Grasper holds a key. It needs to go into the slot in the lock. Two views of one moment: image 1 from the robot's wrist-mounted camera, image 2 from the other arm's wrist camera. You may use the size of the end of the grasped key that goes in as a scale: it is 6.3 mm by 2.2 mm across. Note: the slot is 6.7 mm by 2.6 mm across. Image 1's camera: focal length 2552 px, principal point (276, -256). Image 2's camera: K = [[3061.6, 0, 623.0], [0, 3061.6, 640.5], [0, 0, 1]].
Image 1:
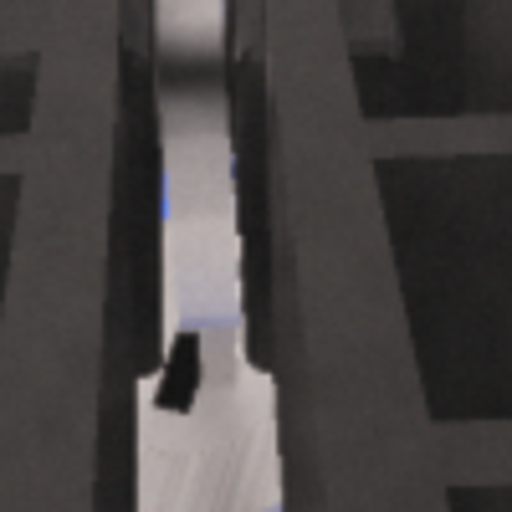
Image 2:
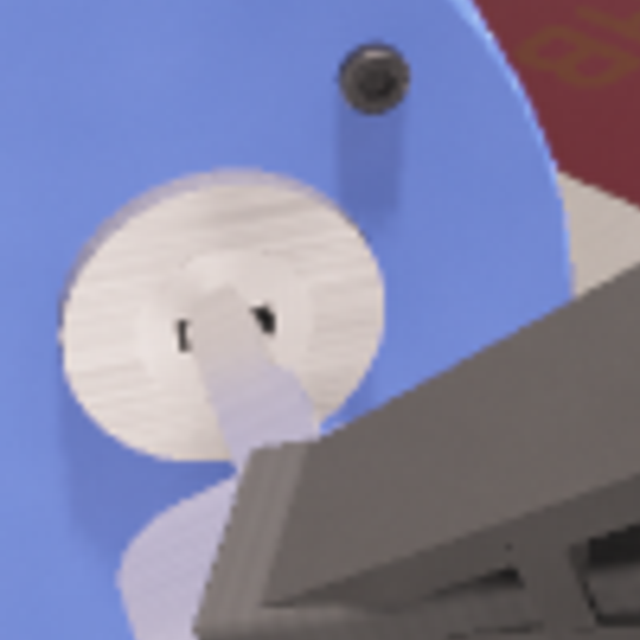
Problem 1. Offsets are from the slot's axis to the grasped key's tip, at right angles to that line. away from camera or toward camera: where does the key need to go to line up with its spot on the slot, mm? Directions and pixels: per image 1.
away from camera, 0.9 mm

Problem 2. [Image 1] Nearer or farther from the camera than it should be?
nearer

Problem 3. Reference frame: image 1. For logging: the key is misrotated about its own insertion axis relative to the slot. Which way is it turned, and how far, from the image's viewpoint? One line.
counterclockwise 18 degrees

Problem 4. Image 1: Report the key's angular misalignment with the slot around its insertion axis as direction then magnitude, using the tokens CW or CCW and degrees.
CCW 18

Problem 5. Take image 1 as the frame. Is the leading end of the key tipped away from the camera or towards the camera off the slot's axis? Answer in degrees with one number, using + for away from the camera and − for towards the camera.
0

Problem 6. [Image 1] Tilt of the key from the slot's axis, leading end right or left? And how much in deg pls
0°

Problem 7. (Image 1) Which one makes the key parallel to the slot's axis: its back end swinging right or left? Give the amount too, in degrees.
0°
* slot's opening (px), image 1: (185, 365)
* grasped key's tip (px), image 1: (220, 372)
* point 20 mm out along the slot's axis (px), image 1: (164, 172)
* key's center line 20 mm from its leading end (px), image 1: (206, 180)
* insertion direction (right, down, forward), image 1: [0.03, 0.72, 0.70]
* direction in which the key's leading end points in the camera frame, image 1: [0.03, 0.72, 0.70]
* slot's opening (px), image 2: (225, 327)
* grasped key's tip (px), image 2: (223, 300)
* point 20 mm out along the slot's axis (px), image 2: (293, 497)
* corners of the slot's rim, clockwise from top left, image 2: (175, 321), (272, 303), (275, 334), (179, 352)
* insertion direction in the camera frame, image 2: [-0.31, -0.61, 0.73]
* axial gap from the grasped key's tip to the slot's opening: 0.2 mm
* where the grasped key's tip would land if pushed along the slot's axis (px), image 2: (223, 299)
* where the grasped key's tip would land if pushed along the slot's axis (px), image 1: (220, 374)
